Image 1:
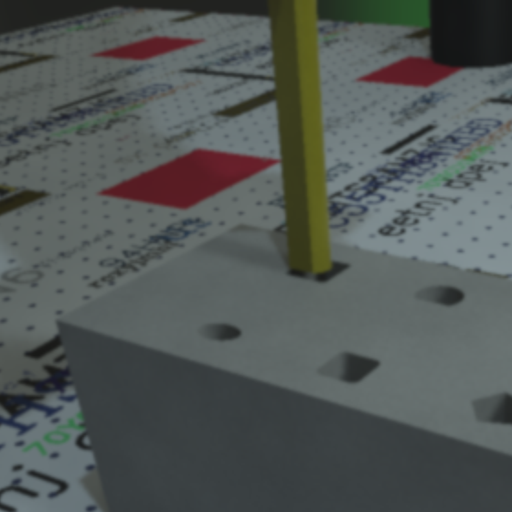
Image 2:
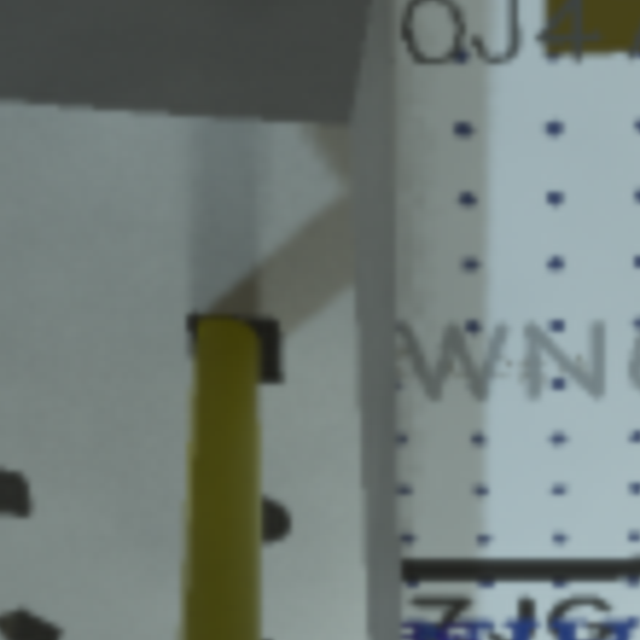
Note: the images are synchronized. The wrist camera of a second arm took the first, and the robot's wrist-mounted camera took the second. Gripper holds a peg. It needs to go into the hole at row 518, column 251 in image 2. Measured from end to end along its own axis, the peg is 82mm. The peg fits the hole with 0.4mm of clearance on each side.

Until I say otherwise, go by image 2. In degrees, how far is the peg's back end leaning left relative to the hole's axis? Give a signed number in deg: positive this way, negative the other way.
-7
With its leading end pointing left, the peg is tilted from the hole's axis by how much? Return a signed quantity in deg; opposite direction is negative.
7
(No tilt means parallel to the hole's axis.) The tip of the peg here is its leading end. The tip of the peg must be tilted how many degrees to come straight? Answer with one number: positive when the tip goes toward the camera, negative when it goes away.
+6°
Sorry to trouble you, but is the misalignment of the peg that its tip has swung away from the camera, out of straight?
Yes
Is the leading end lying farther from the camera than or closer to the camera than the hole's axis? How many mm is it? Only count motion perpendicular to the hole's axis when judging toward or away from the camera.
closer, 26.6 mm
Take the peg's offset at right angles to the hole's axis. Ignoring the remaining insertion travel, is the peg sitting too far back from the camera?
No.
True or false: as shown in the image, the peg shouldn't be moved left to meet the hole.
True
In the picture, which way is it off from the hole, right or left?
left
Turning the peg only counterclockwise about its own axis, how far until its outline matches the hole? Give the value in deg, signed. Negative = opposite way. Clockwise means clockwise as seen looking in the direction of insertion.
11
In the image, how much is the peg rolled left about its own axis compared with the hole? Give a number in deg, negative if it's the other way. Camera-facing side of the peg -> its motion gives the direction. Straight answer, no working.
-11
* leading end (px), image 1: (310,267)
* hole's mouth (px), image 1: (439,296)
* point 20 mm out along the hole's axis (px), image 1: (437,186)
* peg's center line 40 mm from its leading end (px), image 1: (294,38)
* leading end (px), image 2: (219,347)
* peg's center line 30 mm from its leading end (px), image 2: (212,551)
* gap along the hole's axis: 0.7 mm
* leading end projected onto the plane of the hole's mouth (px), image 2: (220,342)
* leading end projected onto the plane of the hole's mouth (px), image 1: (310,271)
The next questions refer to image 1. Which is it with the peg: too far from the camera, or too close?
Too far from the camera, 14.3 mm.
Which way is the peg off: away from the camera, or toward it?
away
